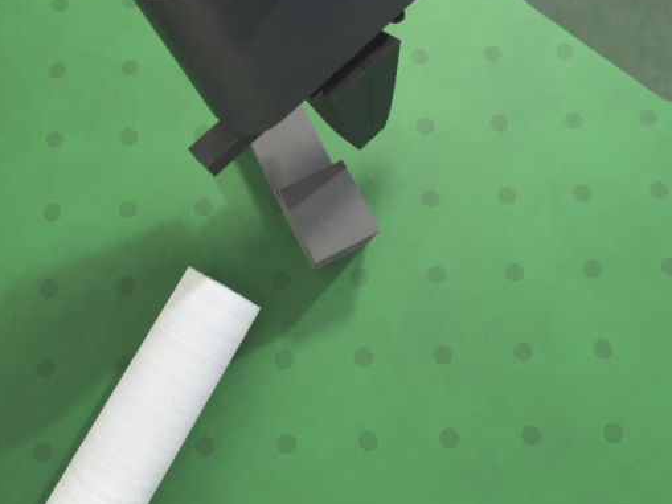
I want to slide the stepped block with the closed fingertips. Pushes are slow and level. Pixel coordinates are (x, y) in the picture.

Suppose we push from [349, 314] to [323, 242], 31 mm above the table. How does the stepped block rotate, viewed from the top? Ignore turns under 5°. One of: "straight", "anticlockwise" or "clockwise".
straight
